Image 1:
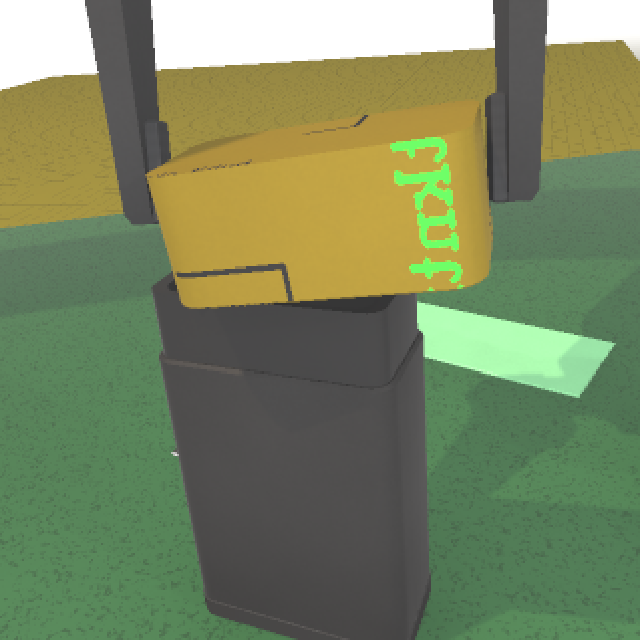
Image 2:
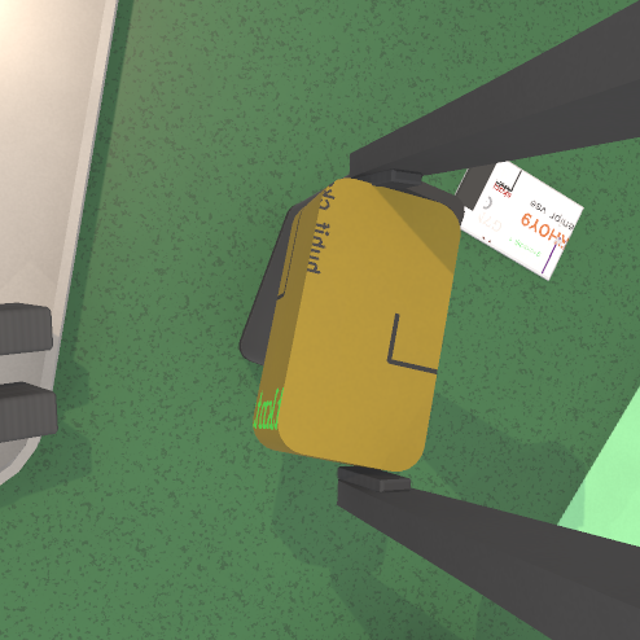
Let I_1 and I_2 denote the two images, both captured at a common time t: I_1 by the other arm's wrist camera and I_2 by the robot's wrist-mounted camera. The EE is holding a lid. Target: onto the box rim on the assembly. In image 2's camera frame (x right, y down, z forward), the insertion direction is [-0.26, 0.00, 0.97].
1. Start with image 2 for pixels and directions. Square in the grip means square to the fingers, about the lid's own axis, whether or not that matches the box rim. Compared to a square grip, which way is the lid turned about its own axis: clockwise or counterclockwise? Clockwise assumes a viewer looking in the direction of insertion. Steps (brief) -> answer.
Across its leading end, its midline runs from (314, 458) to (360, 216)
Square in the fingers, that would run from (337, 460) to (339, 212)
So it's rolled about 11° clockwise
So: Clockwise

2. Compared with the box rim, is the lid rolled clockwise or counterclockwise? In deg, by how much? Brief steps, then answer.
Across its leading end, its midline runs from (314, 458) to (360, 216)
Matched to the box rim, that would run from (298, 453) to (375, 221)
So it's rolled about 8° counterclockwise
So: 8° counterclockwise

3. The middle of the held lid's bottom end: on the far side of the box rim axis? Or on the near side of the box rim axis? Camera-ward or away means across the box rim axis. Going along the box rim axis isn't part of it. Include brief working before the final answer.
Image 2: leading end at (338, 334), box rim at (384, 282)
Image 1: leading end at (337, 267), box rim at (282, 276)
Let g be the gap along the axis, d the offset away from image 2's camera, and s the offset downward in image 2
s ≈ 10.0 mm
In image 2 it looks -10.2 mm out along the axis: 0.3 g + 0.95 d - 0.08 s = -10.2
In image 1 it looks 0.4 mm out along the axis: 0.92 g + 0.38 d - 0.03 s = 0.4
Solving: g = 5.6 mm, d = -11.7 mm
So: Near side

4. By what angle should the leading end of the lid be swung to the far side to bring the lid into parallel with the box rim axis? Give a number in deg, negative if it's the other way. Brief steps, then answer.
Leading end at (338, 334)
20 mm back along its center line: (370, 324)
If it were straight, that would be at (366, 336)
The difference has a component of 4.9 px to the far side
At about 5.54 px/mm, that's 4.9 / 5.54 = 0.9 mm
Its tail end leans asin(0.9 / 20) = 3° that way, so its leading end points to the near side
So: 3

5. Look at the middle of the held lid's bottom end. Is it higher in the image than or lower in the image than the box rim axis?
Lower

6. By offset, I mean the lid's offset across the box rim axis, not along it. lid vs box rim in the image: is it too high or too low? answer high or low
low
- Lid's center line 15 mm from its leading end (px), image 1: (320, 176)
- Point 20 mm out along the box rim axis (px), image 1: (270, 167)
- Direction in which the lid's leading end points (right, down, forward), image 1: [0.20, 0.91, 0.36]
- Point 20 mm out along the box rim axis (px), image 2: (417, 278)
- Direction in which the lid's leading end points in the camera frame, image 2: [-0.29, 0.11, 0.95]
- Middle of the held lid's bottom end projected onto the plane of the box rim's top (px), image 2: (331, 333)
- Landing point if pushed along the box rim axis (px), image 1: (340, 298)
